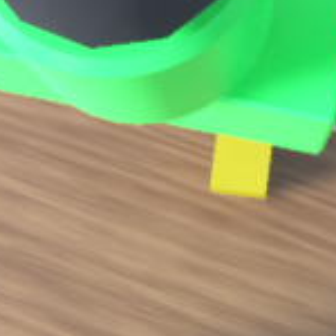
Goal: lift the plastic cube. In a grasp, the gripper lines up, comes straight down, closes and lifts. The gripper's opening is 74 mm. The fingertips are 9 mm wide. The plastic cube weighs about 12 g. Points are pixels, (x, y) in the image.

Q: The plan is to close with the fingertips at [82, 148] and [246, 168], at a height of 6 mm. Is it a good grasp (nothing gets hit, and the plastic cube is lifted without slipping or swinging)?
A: No
